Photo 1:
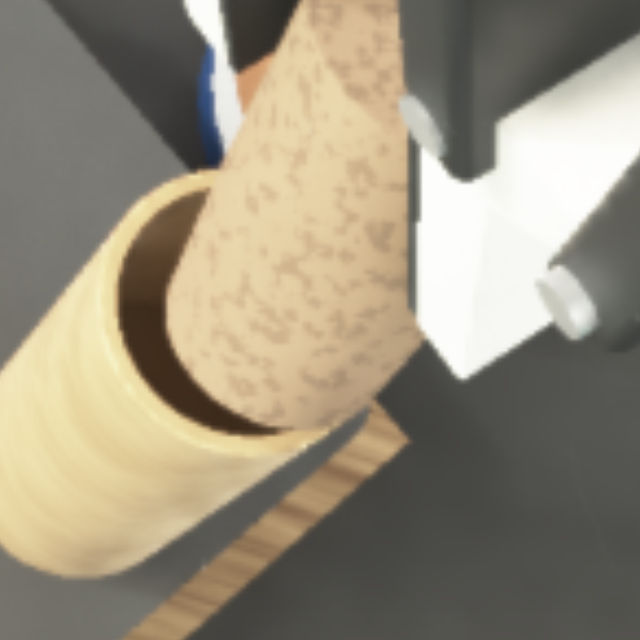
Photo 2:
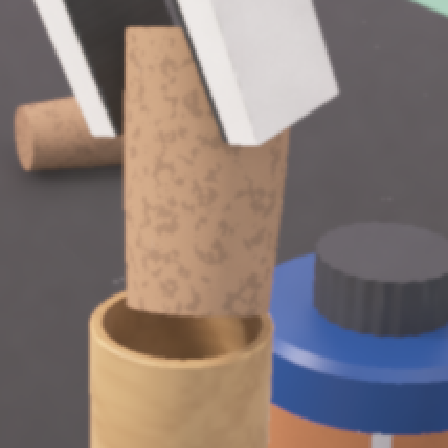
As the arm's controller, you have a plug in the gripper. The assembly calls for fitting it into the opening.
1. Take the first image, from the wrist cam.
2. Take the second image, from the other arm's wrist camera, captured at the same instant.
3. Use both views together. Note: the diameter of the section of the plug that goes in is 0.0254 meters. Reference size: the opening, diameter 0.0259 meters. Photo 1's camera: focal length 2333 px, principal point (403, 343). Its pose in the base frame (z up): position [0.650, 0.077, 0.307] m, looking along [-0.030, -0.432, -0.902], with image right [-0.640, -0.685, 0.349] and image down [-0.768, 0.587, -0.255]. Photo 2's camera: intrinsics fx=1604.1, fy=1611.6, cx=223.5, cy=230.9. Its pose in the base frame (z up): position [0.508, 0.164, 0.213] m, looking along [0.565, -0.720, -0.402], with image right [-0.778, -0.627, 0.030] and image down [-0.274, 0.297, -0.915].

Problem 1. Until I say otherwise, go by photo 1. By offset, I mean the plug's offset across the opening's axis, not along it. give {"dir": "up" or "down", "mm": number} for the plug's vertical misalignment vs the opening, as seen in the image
{"dir": "down", "mm": 3.2}
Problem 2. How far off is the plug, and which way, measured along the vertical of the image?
3.2 mm toward the bottom
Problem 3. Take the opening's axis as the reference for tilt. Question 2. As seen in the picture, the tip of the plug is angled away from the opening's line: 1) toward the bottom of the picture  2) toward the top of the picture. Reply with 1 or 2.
1
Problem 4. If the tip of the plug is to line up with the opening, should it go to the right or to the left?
Left
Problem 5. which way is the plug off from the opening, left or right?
right
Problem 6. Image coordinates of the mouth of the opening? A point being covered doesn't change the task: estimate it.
(244, 309)
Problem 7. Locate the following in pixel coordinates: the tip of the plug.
(276, 332)
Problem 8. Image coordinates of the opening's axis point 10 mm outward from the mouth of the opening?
(275, 281)
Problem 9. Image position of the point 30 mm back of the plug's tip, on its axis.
(398, 141)
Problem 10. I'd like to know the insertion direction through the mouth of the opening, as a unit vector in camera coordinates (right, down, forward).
[-0.35, 0.26, 0.90]
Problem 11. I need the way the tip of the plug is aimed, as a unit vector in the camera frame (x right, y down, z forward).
[-0.39, 0.56, 0.73]
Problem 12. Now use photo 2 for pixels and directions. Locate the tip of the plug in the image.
(198, 307)
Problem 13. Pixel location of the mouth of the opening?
(182, 321)
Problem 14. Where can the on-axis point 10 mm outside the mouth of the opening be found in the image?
(183, 265)
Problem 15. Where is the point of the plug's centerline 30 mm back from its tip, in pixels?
(207, 116)
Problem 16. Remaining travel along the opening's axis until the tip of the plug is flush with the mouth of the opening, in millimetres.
4.0 mm
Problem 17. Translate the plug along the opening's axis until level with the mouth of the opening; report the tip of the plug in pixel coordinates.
(197, 330)
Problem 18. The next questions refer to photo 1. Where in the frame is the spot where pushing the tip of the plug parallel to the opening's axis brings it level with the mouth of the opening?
(264, 342)
